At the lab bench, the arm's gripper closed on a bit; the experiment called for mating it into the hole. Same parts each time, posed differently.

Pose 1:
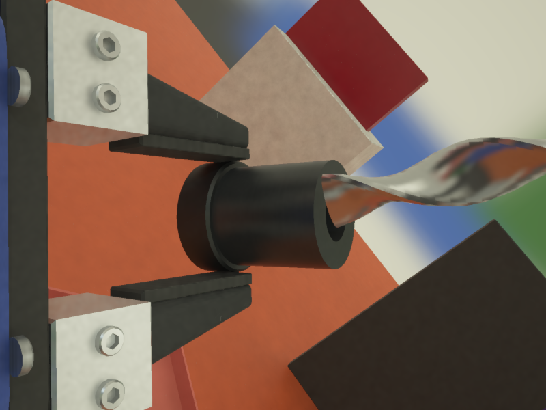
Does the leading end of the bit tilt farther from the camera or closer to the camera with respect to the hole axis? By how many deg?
0 degrees
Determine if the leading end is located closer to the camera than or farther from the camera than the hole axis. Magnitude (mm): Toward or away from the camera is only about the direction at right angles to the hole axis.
9 mm closer
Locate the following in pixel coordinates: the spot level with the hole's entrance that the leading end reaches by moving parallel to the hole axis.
[317, 201]
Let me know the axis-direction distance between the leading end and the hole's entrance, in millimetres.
3

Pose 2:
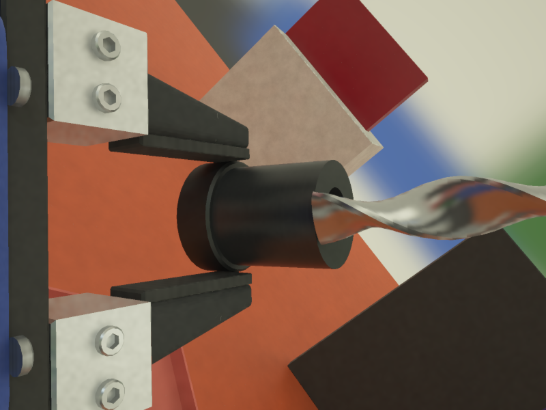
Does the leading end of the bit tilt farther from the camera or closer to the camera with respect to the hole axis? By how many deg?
3 degrees closer
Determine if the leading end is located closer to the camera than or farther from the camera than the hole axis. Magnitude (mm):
10 mm closer
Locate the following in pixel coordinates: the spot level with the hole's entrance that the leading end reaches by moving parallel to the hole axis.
[316, 218]
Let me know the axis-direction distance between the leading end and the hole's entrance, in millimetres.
0

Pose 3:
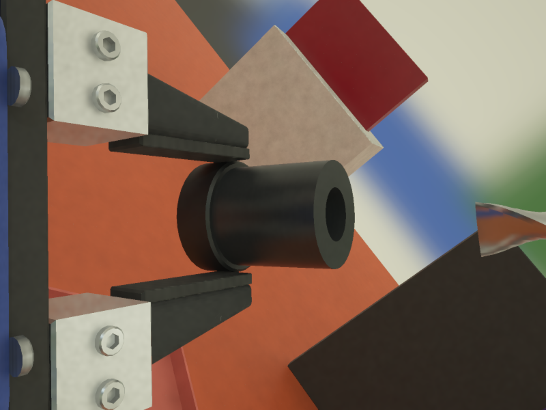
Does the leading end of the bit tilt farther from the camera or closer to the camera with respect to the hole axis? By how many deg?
3 degrees closer
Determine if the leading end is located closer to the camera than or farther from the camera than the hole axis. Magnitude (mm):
1 mm farther
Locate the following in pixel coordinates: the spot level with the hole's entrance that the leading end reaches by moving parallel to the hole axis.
[338, 230]
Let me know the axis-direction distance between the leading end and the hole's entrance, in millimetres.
27

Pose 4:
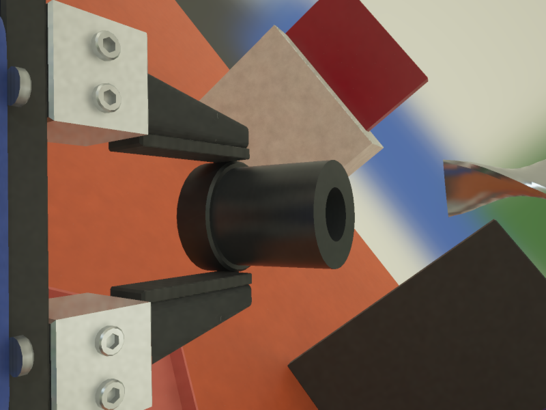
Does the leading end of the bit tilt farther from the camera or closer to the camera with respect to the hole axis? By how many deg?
8 degrees closer
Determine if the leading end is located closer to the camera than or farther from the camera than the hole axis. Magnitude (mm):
4 mm closer
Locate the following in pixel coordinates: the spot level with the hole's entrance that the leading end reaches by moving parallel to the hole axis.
[327, 193]
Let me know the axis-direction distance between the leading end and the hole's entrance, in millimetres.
22

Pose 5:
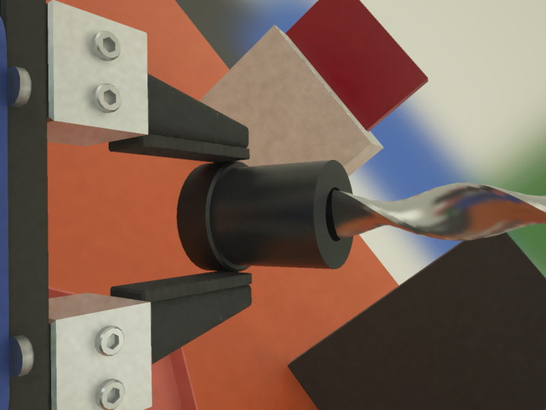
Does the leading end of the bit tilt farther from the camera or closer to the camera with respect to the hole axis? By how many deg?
2 degrees farther
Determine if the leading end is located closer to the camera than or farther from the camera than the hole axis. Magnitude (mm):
0 mm
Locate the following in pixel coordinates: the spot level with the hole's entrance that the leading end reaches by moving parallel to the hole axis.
[336, 214]
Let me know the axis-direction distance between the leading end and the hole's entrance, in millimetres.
0

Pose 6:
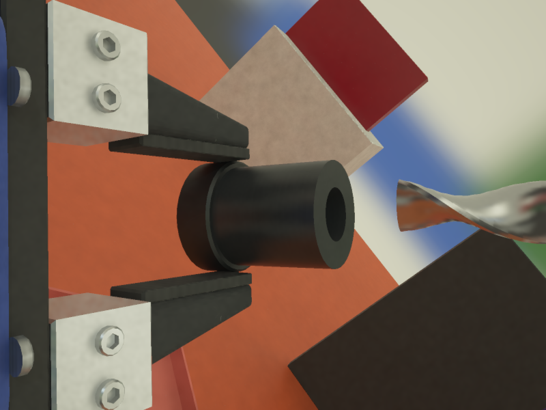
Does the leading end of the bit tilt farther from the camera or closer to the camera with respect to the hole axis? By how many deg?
4 degrees farther
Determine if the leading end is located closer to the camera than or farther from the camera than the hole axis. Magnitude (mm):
1 mm closer
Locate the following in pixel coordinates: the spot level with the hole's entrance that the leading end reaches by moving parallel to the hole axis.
[335, 207]
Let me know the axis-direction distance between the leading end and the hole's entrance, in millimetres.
13

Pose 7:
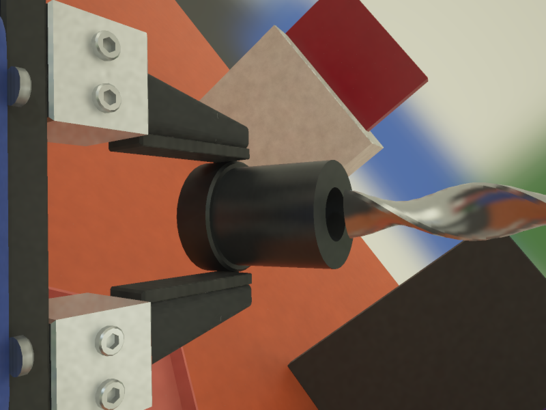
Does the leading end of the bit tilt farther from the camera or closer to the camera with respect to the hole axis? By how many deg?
0 degrees
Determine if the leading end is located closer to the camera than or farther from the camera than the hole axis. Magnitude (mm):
0 mm
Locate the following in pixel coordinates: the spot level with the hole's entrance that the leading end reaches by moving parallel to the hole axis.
[336, 214]
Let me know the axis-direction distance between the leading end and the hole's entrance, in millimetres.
3

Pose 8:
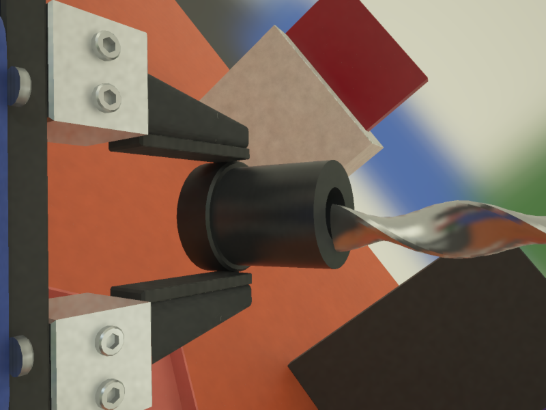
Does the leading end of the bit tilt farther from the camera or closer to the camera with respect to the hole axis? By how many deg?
1 degree farther
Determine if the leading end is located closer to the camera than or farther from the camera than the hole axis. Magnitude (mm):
1 mm closer
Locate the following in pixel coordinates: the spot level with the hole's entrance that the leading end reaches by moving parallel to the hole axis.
[334, 228]
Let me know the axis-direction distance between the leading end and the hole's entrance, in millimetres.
0
